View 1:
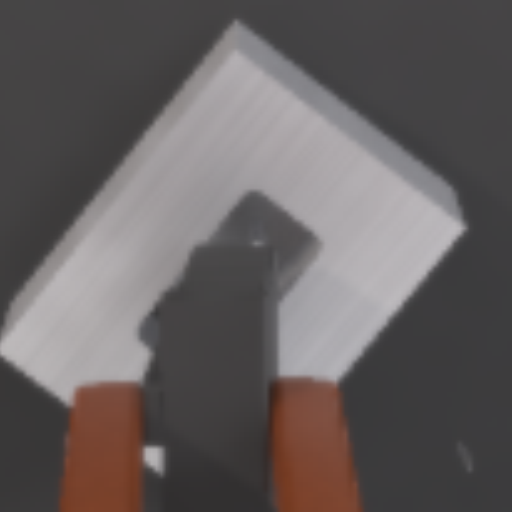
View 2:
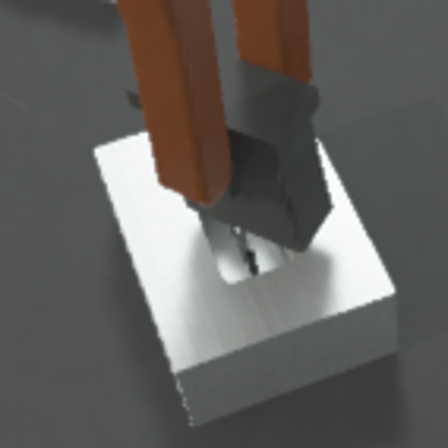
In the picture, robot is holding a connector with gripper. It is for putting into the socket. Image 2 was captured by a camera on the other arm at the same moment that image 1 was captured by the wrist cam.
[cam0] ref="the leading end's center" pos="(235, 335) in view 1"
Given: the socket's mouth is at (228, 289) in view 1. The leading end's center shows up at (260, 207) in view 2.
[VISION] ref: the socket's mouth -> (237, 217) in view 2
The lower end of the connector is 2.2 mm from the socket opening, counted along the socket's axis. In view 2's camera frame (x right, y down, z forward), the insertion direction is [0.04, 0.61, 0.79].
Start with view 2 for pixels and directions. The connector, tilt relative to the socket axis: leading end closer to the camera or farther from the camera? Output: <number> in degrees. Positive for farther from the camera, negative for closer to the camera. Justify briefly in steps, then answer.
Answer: Leading end at (260, 207)
10 mm back along its center line: (235, 133)
If it were straight, that would be at (245, 129)
The difference has a component of 1.9 px closer to the camera
At about 9.54 px/mm, that's 1.9 / 9.54 = 0.2 mm
Its back end leans asin(0.2 / 10) = 1° that way, so its leading end points farther from the camera
Answer: 1

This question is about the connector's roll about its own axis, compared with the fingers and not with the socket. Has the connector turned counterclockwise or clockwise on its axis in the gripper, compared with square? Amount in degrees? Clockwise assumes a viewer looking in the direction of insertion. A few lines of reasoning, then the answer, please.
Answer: Across its leading end, its midline runs from (242, 232) to (276, 183)
Square in the fingers, that would run from (243, 232) to (276, 183)
So it's rolled about 0°
Answer: 0°

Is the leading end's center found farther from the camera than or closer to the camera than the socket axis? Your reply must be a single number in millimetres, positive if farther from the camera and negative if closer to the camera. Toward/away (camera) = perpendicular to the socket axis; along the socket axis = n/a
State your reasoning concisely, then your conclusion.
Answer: View 2: leading end at (260, 207), socket at (237, 217)
View 1: leading end at (235, 335), socket at (228, 289)
Let g be the gap along the axis, d the offset away from view 2's camera, and s the offset to the right in view 2
s ≈ 2.0 mm
In view 2 it looks 0.4 mm out along the axis: 0.62 g + 0.78 d - 0.01 s = 0.4
In view 1 it looks 2.9 mm out along the axis: 0.33 g - 0.65 d + 0.69 s = 2.9
Solving: g = 2.2 mm, d = -1.2 mm
Answer: -1.2

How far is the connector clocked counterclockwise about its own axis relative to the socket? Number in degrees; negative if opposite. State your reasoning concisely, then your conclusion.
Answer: Across its leading end, its midline runs from (242, 232) to (276, 183)
Matched to the socket, that would run from (229, 220) to (290, 195)
So it's rolled about 39° counterclockwise
Answer: 39

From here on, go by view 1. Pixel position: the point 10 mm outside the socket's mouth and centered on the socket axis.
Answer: (227, 345)

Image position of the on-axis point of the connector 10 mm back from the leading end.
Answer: (222, 386)

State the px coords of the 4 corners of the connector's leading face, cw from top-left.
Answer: (191, 242), (277, 243), (279, 427), (194, 426)

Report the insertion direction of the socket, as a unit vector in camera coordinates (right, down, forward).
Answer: [0.01, -0.19, 0.98]

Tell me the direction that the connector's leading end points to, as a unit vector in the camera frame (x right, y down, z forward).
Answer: [0.08, -0.14, 0.99]

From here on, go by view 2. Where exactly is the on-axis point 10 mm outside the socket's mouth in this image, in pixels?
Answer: (221, 141)

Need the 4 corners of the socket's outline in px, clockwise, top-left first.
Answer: (180, 176), (248, 154), (297, 260), (226, 285)

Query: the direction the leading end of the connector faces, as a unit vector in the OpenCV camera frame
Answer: [0.12, 0.57, 0.81]

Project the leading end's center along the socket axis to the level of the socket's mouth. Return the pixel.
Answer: (262, 223)

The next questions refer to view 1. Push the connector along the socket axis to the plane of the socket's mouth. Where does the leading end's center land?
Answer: (235, 323)
